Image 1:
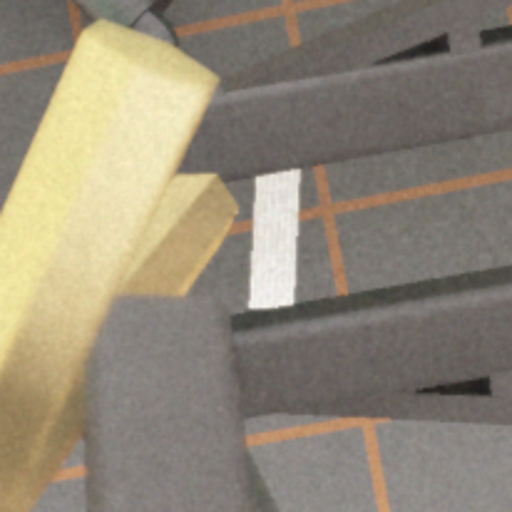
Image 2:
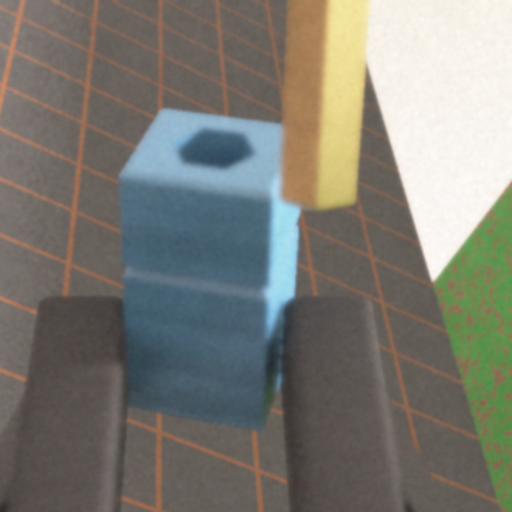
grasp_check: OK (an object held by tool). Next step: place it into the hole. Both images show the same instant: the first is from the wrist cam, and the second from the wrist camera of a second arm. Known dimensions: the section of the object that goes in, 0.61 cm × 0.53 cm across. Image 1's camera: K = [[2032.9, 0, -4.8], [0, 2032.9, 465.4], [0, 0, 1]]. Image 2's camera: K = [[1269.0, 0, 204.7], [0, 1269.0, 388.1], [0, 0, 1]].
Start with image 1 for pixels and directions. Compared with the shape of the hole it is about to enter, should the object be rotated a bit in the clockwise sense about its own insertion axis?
No
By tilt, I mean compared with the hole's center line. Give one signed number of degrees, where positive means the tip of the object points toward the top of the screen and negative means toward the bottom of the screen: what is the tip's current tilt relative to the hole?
2
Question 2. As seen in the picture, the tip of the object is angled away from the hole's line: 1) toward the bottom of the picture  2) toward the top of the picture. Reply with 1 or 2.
2
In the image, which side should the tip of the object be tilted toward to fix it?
Left
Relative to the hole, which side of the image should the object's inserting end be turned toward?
Left
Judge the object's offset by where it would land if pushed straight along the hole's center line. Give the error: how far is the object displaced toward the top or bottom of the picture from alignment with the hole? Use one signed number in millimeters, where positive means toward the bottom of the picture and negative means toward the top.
-8.7 mm
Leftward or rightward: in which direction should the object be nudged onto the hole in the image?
Leftward
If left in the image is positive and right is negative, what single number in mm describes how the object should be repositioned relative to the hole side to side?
+6.9 mm
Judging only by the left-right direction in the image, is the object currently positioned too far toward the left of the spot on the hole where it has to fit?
No
